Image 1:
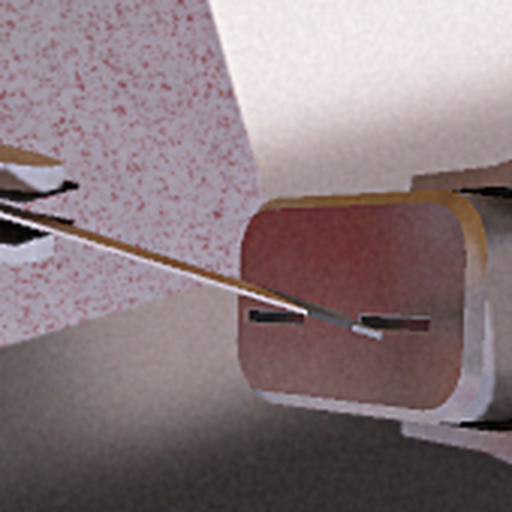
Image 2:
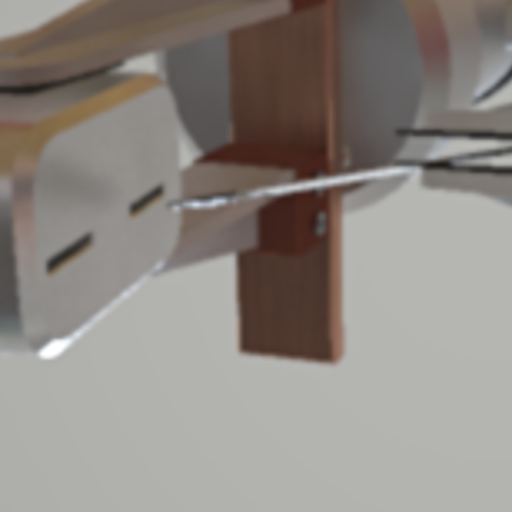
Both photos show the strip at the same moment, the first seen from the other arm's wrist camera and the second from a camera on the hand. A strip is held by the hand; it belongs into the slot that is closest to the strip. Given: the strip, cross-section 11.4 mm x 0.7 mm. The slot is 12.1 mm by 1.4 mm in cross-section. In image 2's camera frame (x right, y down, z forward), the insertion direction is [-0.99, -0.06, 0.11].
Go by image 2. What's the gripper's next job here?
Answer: Tilt the strip's back end 11 degrees toward the bottom of the picture and 11 degrees away from the viewer, pivoting on its leading end. Twist it 14 degrees anticlockwise, as seen from its back end. Then slide it straight in.
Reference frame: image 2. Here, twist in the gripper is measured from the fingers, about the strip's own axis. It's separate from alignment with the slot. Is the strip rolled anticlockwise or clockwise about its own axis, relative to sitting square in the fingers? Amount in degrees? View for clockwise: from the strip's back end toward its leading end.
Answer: 1 degree anticlockwise
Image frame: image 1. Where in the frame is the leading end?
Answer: (356, 324)
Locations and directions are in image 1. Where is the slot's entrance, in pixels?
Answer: (392, 323)
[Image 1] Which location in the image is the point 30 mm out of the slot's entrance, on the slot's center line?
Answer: (173, 318)
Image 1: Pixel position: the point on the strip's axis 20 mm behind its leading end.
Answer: (203, 274)
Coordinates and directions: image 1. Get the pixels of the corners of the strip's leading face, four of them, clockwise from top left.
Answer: (334, 309), (382, 333), (380, 339), (332, 315)
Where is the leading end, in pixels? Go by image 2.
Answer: (189, 203)
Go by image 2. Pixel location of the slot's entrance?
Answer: (148, 200)
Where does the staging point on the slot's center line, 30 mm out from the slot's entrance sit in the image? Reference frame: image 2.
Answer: (368, 212)
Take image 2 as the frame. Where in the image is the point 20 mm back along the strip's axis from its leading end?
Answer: (326, 180)
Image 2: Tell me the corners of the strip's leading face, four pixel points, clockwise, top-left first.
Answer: (166, 202), (210, 199), (211, 204), (167, 207)
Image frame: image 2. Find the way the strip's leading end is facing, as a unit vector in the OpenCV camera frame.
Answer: [-0.95, 0.14, 0.29]
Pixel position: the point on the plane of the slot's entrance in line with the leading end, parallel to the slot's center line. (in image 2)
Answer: (148, 201)
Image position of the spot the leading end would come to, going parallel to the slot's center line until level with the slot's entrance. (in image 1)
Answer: (392, 324)
